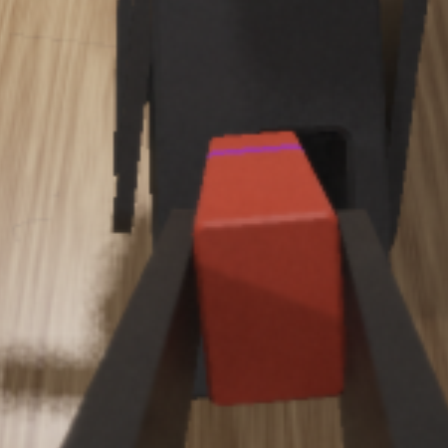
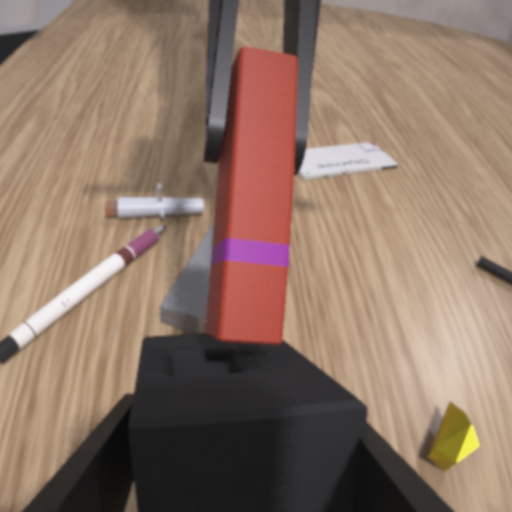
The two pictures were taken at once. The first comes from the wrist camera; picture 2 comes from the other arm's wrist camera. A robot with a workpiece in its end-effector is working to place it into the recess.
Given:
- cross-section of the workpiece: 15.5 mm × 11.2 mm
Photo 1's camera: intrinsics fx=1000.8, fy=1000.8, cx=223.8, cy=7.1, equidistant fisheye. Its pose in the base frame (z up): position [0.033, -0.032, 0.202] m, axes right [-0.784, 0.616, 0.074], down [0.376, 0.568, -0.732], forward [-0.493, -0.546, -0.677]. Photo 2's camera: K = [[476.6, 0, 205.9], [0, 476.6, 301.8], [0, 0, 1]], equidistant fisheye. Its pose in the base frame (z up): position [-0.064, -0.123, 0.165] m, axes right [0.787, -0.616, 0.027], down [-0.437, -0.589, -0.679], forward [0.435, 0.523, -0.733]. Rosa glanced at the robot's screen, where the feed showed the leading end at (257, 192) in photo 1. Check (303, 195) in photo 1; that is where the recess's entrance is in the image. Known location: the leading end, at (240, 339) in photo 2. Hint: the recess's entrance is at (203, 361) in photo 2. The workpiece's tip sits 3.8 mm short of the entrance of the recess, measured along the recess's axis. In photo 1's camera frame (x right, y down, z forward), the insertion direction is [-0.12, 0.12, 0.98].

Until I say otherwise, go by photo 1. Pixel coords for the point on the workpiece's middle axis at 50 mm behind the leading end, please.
(270, 302)
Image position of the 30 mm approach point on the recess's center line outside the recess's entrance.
(360, 212)
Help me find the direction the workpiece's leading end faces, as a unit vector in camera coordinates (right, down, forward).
[0.01, 0.00, 1.00]
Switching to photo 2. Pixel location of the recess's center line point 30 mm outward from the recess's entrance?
(195, 194)
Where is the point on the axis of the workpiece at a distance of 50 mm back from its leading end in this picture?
(259, 81)
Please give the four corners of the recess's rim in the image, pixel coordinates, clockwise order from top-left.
(167, 352), (230, 348), (245, 370), (169, 376)
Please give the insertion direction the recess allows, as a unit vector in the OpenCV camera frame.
[0.04, 0.99, 0.13]
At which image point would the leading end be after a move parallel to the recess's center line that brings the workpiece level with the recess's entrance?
(241, 359)
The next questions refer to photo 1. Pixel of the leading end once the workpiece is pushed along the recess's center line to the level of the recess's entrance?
(252, 191)
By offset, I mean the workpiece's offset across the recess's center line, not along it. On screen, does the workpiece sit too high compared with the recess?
Yes
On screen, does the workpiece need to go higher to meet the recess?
No
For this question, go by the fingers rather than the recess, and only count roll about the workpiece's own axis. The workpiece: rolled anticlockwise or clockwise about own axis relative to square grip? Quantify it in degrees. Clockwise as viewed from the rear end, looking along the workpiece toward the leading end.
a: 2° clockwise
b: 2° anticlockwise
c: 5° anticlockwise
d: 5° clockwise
c
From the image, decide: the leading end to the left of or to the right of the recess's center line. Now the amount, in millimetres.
Left, 7.0 mm
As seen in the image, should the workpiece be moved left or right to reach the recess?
Right
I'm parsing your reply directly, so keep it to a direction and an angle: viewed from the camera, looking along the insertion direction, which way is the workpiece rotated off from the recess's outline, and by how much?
counterclockwise 3°
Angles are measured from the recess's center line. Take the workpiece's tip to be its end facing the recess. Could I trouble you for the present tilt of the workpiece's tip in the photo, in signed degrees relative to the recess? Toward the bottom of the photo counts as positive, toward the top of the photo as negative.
-7°
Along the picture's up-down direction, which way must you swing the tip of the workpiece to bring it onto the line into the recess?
Downward
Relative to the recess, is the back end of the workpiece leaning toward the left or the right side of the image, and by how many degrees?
Toward the left side, 8 degrees
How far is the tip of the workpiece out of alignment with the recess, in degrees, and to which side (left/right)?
8 degrees, right
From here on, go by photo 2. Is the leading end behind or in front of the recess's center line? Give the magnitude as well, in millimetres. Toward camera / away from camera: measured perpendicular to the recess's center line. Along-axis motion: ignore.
In front, 0.1 mm
